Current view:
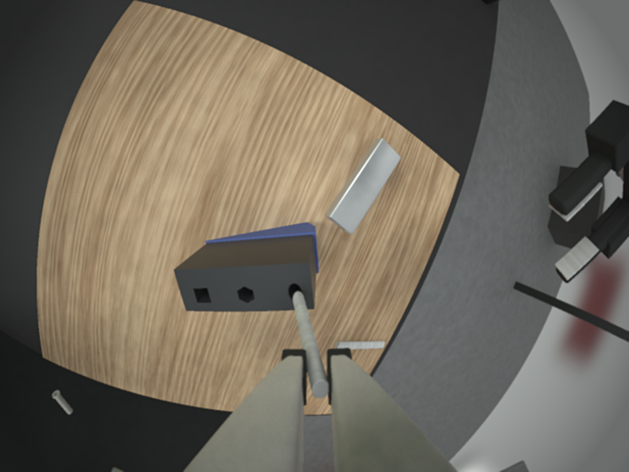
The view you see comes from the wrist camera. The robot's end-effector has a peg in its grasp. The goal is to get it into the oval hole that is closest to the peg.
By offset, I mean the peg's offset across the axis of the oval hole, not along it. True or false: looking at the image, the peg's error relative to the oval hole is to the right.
True
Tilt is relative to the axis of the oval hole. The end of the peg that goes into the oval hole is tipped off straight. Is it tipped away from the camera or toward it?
away
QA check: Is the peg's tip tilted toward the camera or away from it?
The tip is tilted 4° away from the camera.
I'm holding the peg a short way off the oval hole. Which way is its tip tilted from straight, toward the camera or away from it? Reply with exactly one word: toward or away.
away
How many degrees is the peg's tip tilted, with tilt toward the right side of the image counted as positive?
-10°
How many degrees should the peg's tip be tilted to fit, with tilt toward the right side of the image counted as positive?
10°
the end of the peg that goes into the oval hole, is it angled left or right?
left
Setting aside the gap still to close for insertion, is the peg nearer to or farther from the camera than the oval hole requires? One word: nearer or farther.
farther
